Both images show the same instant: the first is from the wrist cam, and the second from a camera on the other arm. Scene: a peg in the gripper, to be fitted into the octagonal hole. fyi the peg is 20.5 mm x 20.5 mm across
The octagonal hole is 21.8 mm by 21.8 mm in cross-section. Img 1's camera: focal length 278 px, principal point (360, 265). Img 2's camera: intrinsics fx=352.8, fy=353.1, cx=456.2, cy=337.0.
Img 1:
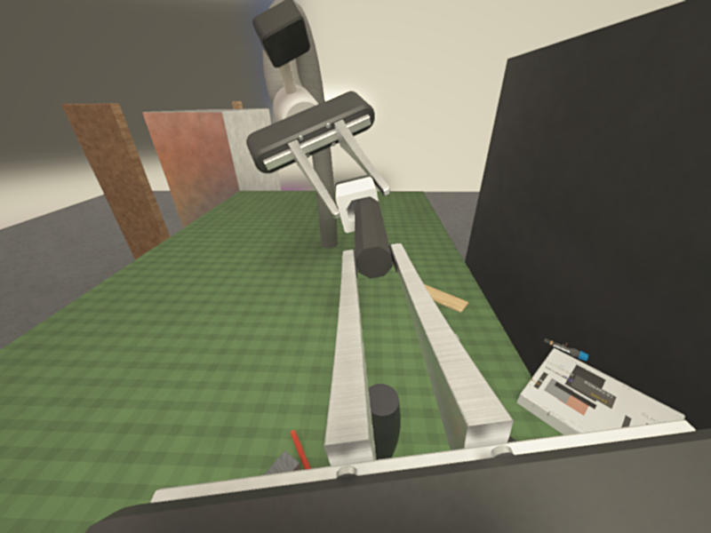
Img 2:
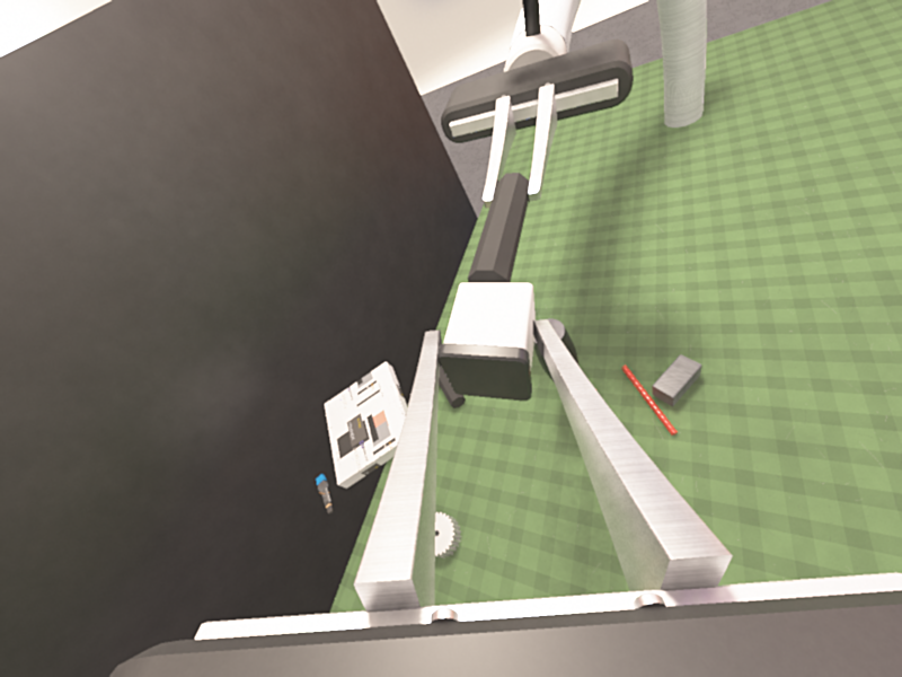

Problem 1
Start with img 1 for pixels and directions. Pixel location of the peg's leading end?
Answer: (367, 208)
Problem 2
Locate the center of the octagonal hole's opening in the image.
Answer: (359, 211)
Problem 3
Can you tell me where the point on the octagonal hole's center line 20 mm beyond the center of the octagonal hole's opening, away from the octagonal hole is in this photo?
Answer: (361, 220)
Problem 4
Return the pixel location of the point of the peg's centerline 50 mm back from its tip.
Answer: (370, 235)
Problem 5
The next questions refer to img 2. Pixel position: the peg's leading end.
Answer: (487, 284)
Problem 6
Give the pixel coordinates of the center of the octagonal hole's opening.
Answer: (499, 306)
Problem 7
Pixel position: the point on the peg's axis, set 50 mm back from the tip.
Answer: (504, 222)
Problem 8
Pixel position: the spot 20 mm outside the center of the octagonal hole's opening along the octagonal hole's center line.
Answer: (504, 277)
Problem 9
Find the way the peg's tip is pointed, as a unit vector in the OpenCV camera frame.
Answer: [-0.24, 0.81, -0.53]
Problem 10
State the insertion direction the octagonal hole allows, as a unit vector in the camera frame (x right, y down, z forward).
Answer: [-0.21, 0.82, -0.54]
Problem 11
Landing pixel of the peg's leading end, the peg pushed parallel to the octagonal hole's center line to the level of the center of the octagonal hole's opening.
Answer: (484, 300)
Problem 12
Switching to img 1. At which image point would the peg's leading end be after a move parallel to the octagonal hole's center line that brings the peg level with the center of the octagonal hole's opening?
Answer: (366, 204)
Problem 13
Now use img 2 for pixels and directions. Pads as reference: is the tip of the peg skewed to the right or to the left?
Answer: left
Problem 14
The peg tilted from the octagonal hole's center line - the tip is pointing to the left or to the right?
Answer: left
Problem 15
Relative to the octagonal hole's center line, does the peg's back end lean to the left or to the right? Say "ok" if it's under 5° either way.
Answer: ok
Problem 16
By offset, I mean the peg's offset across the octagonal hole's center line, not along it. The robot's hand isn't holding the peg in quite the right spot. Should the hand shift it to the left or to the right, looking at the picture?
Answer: It should shift it to the right.
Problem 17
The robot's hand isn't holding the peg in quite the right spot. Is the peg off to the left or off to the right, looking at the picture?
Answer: It's off to the left.
